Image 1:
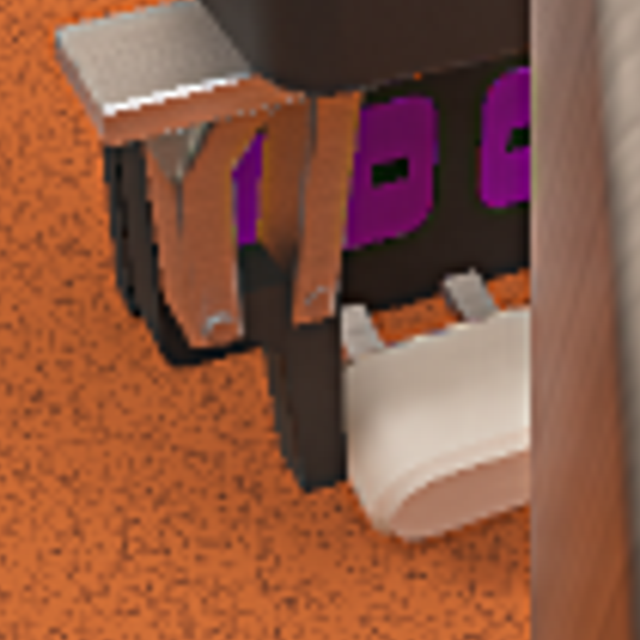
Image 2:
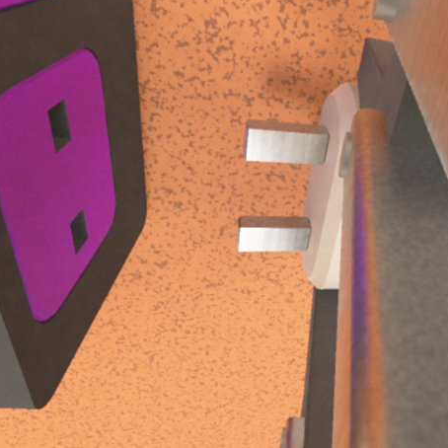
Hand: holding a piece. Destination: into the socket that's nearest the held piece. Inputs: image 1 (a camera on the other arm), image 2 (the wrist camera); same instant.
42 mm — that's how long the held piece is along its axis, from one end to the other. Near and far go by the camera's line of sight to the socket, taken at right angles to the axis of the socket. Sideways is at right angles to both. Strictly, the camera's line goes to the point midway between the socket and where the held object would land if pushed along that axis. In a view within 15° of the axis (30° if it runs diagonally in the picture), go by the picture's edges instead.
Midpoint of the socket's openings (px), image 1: (335, 186)
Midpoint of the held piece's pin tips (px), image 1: (400, 297)
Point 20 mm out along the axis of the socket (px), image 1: (379, 250)
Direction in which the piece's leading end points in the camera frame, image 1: [-0.43, -0.71, 0.56]
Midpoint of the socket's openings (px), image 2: (70, 182)
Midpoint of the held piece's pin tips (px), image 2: (240, 189)
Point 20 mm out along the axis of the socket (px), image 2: (189, 196)
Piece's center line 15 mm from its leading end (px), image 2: (316, 192)
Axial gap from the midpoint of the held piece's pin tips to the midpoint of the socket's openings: 28.7 mm
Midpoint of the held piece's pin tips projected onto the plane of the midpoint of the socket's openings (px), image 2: (80, 170)
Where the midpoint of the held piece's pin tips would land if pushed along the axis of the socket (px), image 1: (336, 202)
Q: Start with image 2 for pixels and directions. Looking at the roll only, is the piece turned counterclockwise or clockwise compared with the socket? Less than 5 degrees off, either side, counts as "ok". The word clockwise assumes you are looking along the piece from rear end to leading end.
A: ok
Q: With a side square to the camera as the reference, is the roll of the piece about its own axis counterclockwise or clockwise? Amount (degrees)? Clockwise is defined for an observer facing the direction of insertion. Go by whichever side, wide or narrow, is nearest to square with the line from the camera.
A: Counterclockwise, 34 degrees
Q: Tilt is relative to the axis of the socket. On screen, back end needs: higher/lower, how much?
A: Lower, 5°
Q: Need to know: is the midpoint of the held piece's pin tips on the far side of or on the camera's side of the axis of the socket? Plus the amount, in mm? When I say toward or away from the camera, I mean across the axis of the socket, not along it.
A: Far side, 3.1 mm
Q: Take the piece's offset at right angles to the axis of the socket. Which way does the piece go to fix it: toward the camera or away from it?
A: Toward the camera, 3.1 mm.
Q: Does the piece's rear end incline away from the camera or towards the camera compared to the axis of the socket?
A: Away
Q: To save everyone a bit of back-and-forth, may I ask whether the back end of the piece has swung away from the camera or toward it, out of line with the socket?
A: Away
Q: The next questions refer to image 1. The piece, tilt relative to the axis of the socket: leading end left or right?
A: Right
